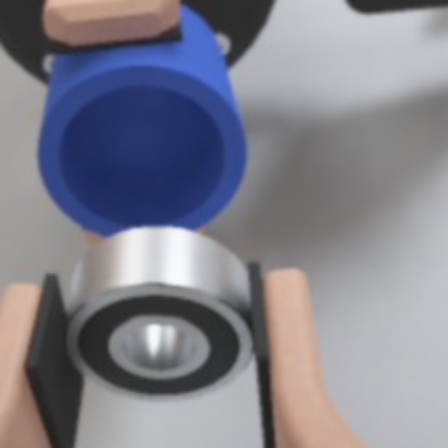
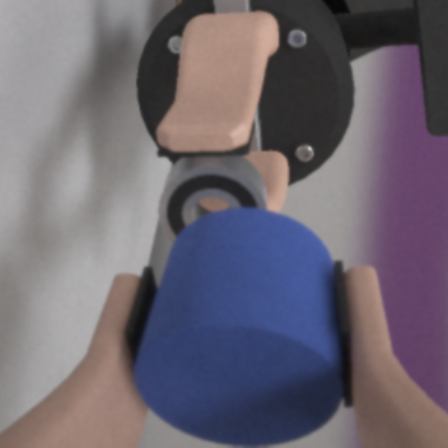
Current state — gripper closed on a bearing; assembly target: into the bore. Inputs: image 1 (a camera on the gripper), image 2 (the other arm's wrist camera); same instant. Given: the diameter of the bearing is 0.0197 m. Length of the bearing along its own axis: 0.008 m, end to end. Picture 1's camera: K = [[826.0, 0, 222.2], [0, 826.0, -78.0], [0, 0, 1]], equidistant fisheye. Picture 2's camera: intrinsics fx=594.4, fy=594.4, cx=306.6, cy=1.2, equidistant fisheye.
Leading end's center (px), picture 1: [161, 292]
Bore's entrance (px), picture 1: [142, 159]
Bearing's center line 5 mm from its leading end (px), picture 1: [159, 325]
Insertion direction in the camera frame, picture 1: [-0.11, -0.26, 0.96]
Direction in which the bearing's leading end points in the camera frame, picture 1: [-0.03, -0.35, 0.94]
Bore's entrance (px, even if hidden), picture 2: [250, 274]
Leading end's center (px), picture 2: [212, 215]
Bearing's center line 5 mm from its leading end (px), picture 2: [214, 202]
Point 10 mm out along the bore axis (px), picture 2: [254, 237]
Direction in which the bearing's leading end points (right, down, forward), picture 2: [0.09, 0.15, -0.98]
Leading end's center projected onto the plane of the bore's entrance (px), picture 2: [199, 272]
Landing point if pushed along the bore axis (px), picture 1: [154, 211]
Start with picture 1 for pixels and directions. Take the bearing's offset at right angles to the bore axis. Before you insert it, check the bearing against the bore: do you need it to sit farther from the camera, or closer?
Closer
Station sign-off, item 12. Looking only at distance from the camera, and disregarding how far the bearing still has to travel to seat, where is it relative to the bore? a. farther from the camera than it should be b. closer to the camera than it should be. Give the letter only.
a
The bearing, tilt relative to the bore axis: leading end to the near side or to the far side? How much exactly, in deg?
5 degrees to the near side
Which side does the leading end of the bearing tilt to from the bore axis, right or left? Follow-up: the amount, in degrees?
5 degrees right
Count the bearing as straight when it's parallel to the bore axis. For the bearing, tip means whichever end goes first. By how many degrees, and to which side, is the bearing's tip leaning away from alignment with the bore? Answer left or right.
5 degrees, right
